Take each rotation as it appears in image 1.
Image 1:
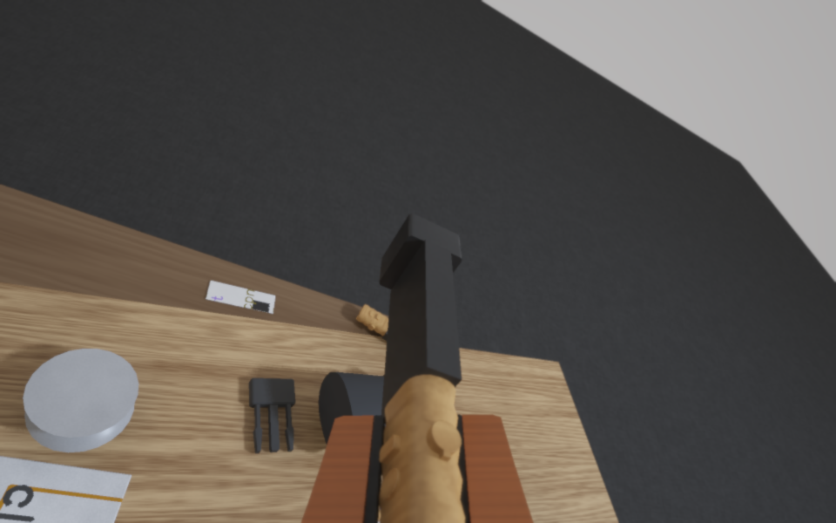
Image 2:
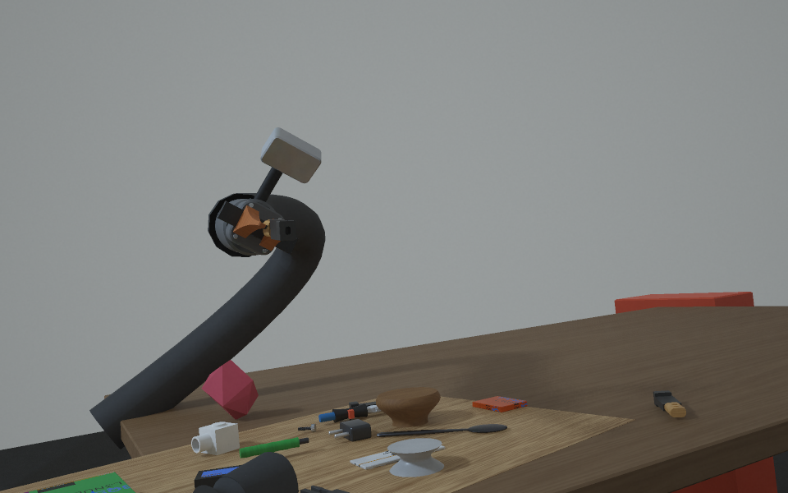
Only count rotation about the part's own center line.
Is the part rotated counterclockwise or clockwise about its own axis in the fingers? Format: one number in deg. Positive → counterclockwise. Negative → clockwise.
-30

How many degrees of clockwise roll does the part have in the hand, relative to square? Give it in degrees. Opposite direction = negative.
30
